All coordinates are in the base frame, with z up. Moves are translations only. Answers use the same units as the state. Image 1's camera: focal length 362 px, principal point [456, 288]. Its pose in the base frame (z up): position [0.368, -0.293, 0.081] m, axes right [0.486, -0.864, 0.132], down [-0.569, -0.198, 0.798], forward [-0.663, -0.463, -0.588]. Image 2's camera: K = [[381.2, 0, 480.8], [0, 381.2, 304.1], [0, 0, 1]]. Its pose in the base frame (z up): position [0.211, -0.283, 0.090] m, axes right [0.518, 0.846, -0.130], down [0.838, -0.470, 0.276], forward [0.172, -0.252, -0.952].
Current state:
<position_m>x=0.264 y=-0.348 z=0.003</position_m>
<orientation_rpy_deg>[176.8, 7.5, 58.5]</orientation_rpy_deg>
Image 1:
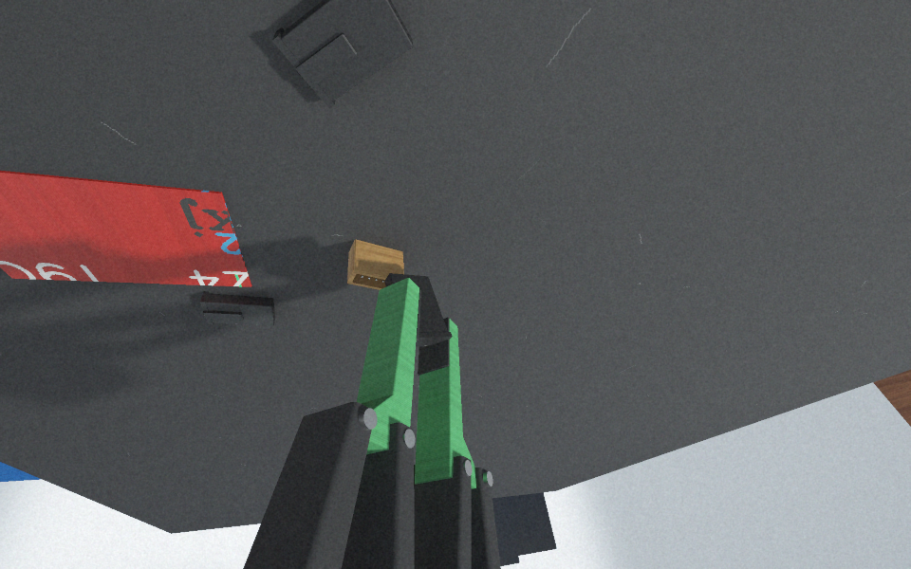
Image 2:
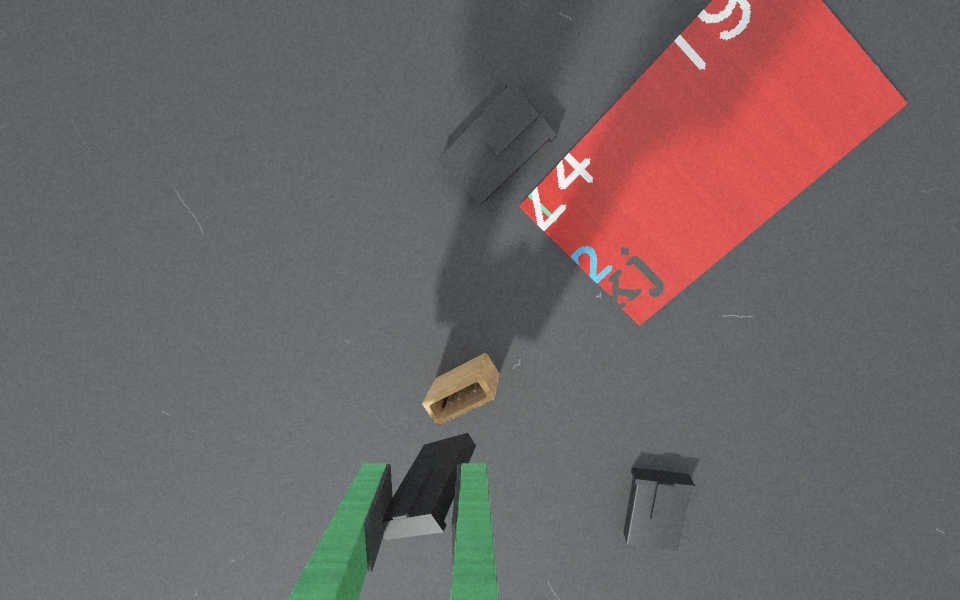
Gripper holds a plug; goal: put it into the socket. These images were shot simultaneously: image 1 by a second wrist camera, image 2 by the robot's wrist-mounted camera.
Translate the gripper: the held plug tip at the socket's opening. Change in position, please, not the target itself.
x=-0.011 y=0.009 z=-0.003
